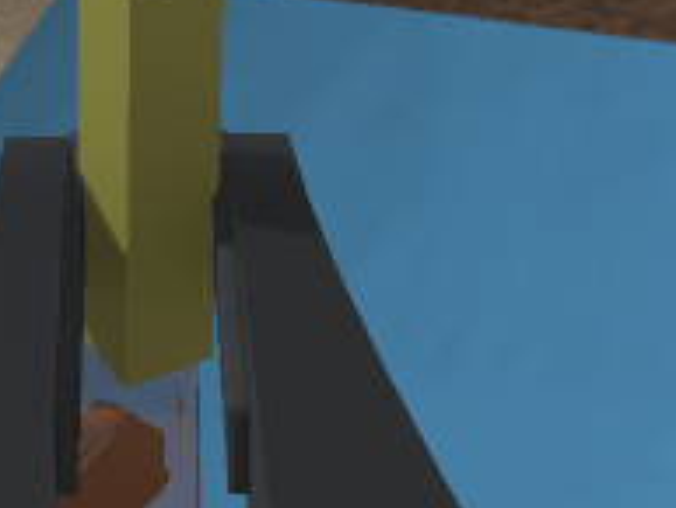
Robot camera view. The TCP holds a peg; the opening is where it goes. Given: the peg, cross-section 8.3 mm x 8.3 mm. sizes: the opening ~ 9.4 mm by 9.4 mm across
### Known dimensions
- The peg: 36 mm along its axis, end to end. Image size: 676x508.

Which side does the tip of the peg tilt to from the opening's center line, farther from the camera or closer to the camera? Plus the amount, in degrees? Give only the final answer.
Closer, 2°
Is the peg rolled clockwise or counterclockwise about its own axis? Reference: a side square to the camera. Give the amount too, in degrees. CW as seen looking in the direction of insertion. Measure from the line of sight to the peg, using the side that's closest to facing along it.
Counterclockwise, 30°
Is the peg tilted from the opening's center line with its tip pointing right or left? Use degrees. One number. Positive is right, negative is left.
-2
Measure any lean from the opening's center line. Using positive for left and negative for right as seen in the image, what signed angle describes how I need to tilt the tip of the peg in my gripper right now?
-2°
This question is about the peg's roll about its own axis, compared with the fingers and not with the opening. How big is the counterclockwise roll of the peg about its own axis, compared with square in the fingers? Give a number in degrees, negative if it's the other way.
+29
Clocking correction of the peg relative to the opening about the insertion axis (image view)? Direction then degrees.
CW 29 deg
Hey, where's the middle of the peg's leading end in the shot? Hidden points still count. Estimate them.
(145, 344)
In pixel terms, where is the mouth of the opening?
(124, 368)
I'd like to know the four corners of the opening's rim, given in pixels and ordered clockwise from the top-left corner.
(70, 331), (178, 330), (181, 407), (66, 409)
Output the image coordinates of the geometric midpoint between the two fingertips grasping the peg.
(147, 164)
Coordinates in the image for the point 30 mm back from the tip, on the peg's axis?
(150, 23)
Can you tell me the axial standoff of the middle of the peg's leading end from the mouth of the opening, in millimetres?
3 mm
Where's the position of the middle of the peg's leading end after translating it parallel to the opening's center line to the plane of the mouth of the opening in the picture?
(145, 369)
